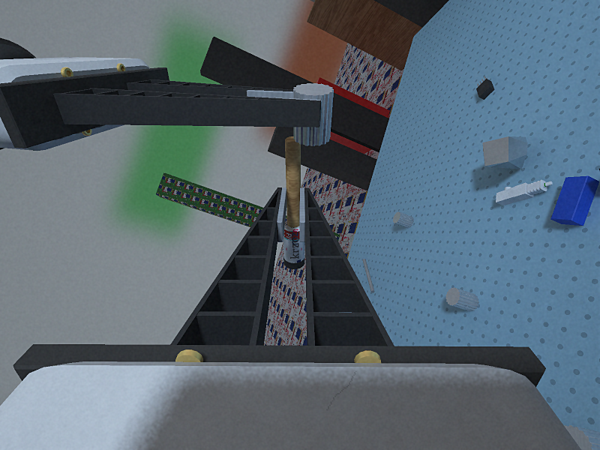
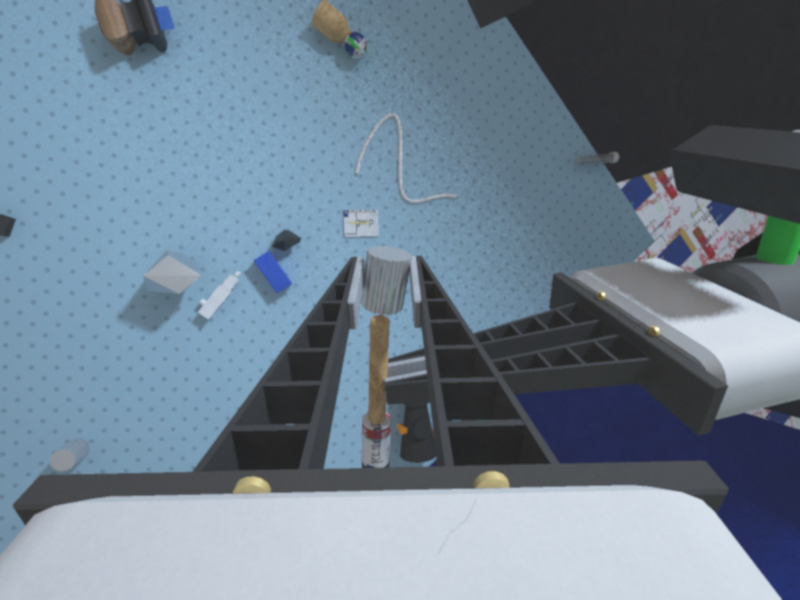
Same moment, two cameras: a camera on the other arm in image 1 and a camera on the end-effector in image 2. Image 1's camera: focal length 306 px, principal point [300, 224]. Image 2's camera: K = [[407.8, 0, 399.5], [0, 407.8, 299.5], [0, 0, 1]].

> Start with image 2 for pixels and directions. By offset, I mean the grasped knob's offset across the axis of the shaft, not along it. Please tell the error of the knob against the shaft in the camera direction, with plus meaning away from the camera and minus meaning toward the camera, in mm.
+9.4 mm
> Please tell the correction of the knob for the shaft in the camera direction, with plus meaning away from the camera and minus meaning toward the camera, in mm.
-9.4 mm
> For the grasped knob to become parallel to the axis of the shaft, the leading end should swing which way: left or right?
Right
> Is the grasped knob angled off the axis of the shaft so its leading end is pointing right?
No
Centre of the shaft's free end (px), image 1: [292, 138]
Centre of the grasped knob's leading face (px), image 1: [311, 138]
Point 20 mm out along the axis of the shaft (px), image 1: [292, 94]
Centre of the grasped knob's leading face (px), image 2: [381, 305]
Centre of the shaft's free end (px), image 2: [379, 318]
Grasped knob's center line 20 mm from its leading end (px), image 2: [388, 259]
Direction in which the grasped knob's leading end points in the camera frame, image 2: [-0.16, 0.90, 0.41]
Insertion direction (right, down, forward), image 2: [-0.05, 0.89, 0.44]
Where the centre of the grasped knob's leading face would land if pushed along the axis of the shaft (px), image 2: [381, 307]
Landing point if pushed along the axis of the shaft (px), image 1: [311, 140]
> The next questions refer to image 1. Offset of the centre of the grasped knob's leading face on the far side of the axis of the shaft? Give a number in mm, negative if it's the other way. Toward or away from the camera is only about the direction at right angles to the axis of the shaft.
-2.3
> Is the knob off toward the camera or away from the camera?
toward the camera
